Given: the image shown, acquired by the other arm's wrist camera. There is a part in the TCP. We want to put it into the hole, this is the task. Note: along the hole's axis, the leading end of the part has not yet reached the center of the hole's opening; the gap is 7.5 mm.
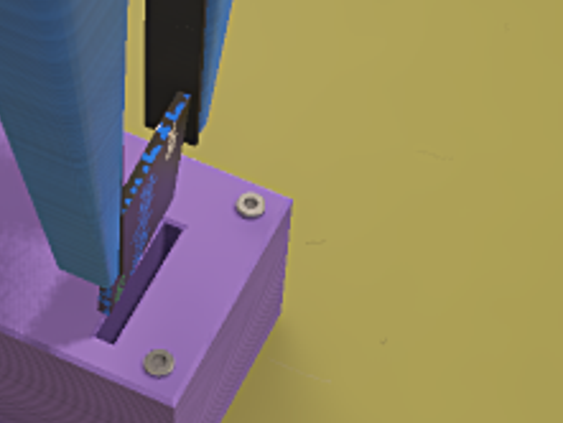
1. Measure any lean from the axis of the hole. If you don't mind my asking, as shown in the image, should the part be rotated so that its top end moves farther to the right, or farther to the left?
Its top end should move 5° farther to the left.

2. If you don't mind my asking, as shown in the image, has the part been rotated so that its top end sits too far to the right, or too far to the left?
Its top end sits 5° too far to the right.

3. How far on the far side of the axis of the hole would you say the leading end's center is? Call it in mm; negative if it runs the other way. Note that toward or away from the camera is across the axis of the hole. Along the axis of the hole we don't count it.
+0.2

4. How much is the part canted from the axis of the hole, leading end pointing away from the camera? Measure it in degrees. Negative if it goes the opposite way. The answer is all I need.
+8

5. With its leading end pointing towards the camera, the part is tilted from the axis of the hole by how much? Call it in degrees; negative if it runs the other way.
-8
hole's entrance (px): (139,280)
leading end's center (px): (135,254)
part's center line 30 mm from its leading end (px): (148,162)
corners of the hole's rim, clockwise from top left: (164,219), (183,227), (113,343), (94,334)
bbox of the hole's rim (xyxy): [94, 219, 183, 343]
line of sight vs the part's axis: 26°
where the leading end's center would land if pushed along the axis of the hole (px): (137,279)
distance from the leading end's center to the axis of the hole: 0.4 mm
